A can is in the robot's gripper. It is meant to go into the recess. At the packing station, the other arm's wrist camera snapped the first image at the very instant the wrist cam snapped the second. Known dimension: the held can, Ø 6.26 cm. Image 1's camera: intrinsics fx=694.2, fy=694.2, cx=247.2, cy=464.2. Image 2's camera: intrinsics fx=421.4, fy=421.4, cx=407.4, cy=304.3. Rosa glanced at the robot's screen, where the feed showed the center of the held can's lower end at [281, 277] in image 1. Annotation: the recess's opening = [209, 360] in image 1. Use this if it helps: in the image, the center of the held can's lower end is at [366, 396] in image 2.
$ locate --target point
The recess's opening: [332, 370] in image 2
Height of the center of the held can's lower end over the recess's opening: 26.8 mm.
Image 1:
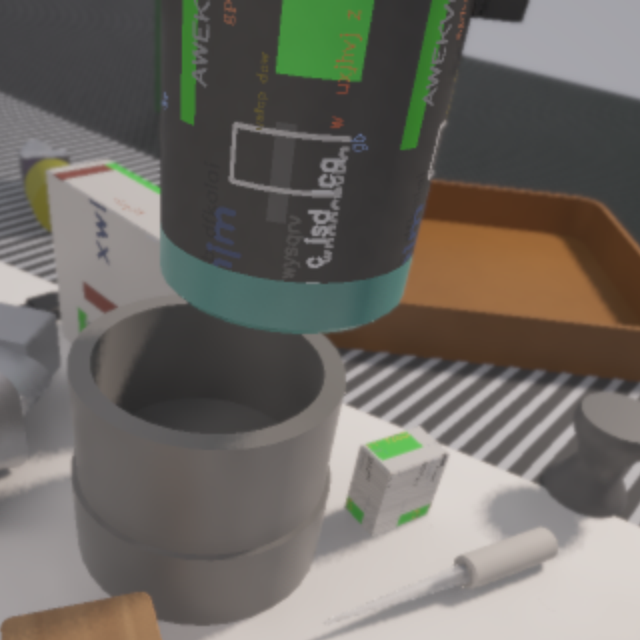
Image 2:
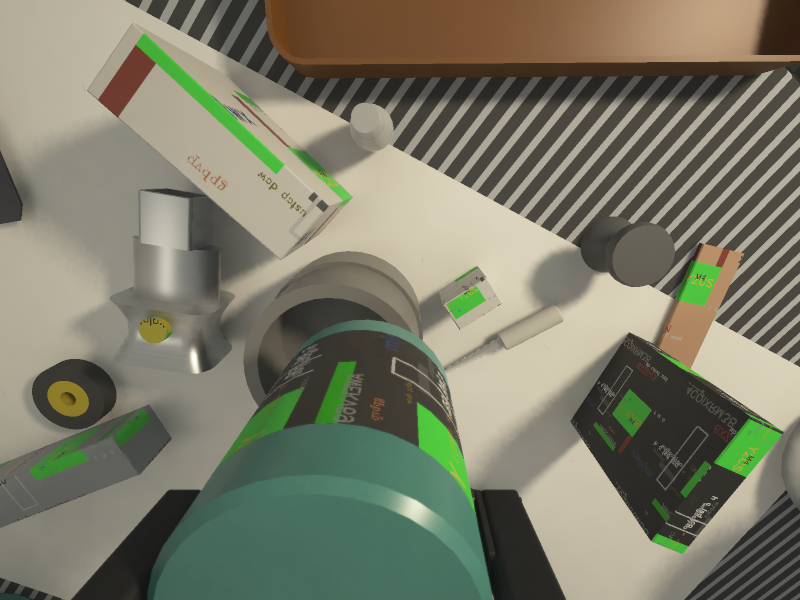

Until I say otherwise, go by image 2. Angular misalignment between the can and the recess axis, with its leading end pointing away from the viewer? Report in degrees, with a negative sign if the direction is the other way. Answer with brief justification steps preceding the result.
Leading end at [366, 396]
50 mm back along its center line: [349, 486]
If it were straight, that would be at [350, 491]
The difference has a component of 4.0 px toward the viewer
At about 3.15 px/mm, that's 4.0 / 3.15 = 1.3 mm
Its rear end leans asin(1.3 / 50) = 1° that way, so its leading end points away from the viewer
=> 1
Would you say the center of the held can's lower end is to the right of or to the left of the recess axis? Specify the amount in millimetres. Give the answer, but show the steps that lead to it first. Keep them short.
Leading end at [366, 396], recess at [332, 370]
Gap along the axis ≈ 26.8 mm
Pushed straight in, it lands at [372, 366]
Its miss has a component of 36.9 px to the right
Scale that way ≈ 2.28 px/mm
Offset = 36.9 / 2.28 = 16.2 mm
=> right, 16.2 mm
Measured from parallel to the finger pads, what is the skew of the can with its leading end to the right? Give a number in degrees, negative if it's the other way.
0
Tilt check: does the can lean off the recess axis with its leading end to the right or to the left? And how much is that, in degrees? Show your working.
Leading end at [366, 396]
50 mm back along its center line: [349, 486]
If it were straight, that would be at [350, 491]
The difference has a component of 2.4 px to the left
At about 3.77 px/mm, that's 2.4 / 3.77 = 0.6 mm
Its rear end leans asin(0.6 / 50) = 1° that way, so its leading end points to the right
=> right, 1°
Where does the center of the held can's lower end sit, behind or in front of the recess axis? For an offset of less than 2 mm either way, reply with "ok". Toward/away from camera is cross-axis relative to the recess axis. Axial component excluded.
in front
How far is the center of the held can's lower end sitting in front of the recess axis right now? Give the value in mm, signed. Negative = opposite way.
6.5
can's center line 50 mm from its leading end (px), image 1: [308, 57]
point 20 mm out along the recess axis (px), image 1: [212, 296]
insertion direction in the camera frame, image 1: [-0.09, 0.75, 0.66]
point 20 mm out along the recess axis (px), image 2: [324, 392]
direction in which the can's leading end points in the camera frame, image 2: [0.00, -0.26, 0.96]
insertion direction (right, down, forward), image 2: [-0.01, -0.29, 0.96]
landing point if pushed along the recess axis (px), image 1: [270, 364]
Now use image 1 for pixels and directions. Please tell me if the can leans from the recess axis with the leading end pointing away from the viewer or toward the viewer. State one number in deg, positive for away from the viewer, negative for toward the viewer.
-2
